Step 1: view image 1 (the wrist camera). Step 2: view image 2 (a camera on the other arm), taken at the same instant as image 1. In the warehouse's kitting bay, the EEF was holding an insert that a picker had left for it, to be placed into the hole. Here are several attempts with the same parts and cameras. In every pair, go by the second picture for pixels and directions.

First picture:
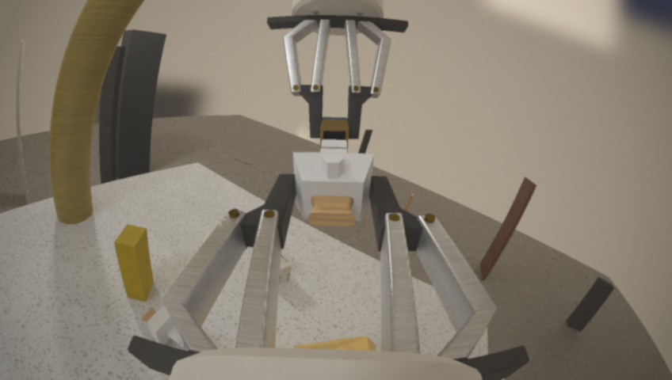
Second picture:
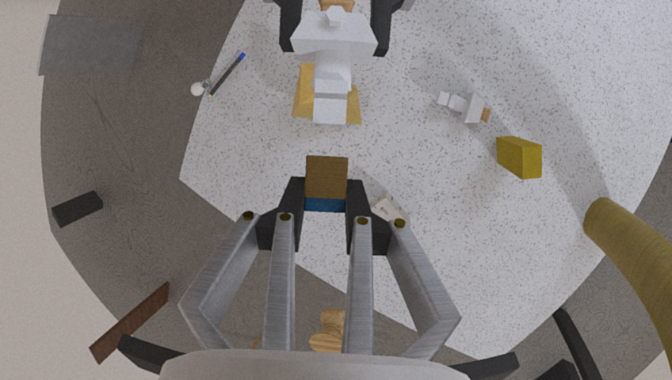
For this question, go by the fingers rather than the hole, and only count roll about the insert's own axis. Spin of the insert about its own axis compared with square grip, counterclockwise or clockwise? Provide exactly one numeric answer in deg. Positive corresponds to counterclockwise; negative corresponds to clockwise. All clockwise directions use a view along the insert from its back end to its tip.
0.0

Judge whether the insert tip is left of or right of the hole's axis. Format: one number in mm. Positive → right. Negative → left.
0.0

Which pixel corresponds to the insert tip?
(329, 125)

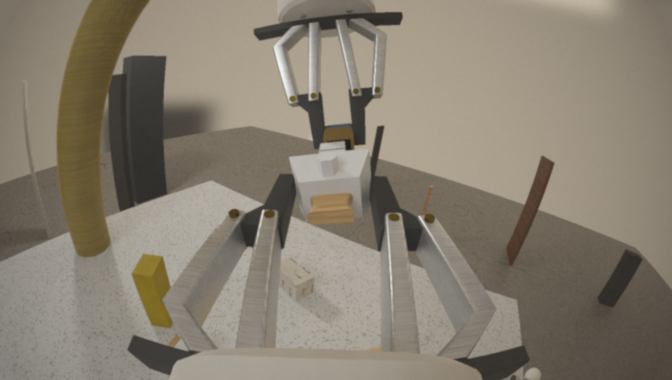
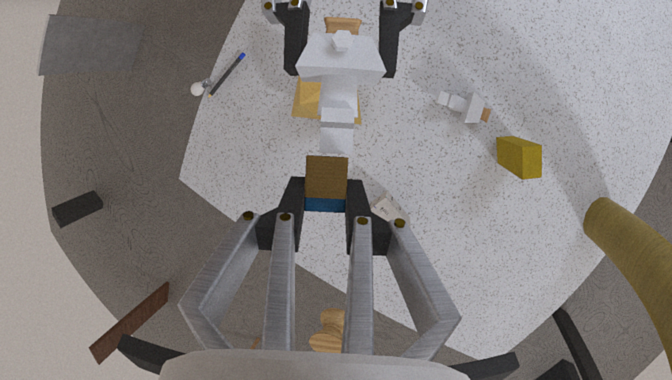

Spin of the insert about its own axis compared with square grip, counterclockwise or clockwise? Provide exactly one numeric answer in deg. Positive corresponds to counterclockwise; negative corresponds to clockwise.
7.9

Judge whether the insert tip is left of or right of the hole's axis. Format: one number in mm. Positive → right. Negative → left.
3.9

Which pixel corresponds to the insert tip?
(335, 153)

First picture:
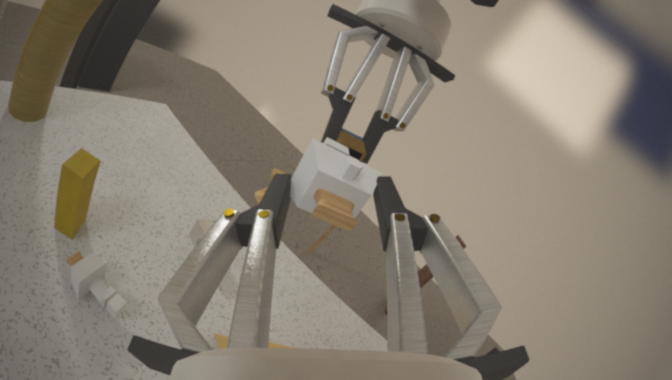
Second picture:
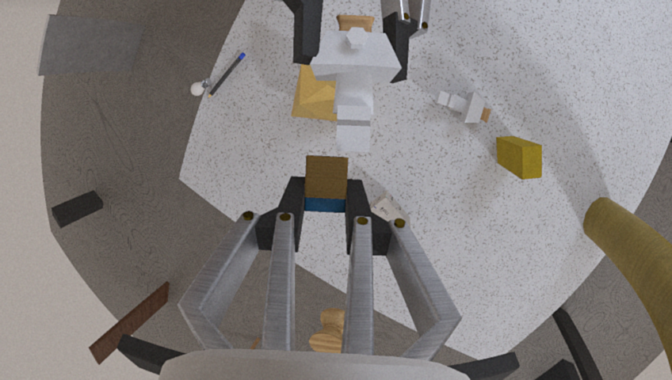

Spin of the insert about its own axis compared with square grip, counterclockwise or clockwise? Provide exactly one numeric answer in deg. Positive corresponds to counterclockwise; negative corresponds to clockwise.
-27.6

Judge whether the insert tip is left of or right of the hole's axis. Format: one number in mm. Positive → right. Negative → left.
12.1

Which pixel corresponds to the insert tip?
(352, 151)

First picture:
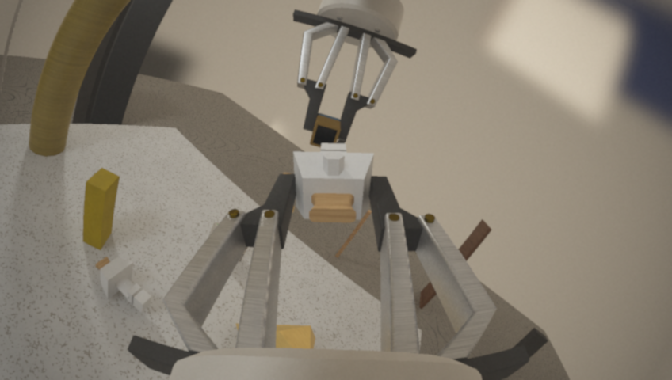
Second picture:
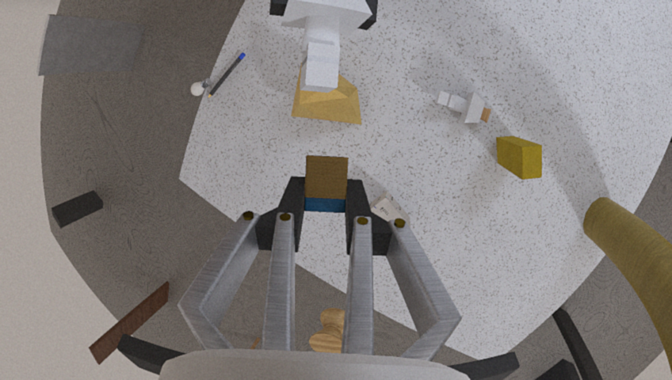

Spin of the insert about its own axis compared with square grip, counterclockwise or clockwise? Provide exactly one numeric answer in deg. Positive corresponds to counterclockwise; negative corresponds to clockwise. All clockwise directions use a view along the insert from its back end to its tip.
0.0

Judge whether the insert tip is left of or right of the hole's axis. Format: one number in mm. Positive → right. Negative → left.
-6.7

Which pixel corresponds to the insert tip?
(317, 89)

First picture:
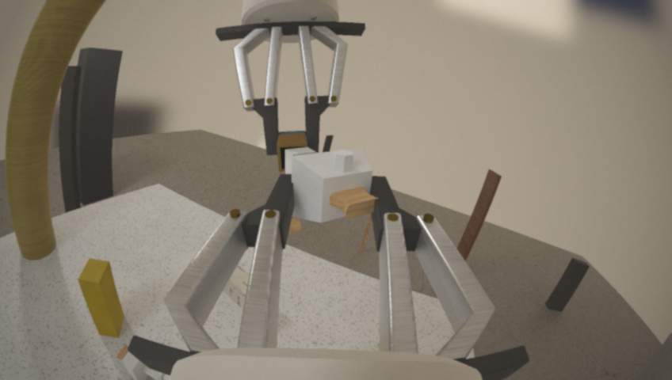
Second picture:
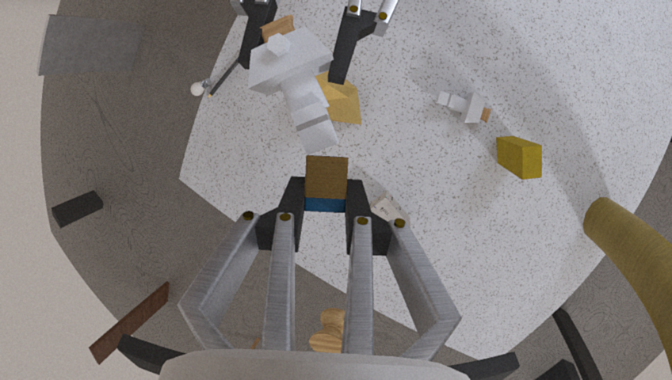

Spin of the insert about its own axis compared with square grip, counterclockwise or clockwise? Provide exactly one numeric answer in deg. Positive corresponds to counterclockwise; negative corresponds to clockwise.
-3.5

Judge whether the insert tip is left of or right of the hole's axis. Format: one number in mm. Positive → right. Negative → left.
-2.1

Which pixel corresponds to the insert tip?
(323, 148)
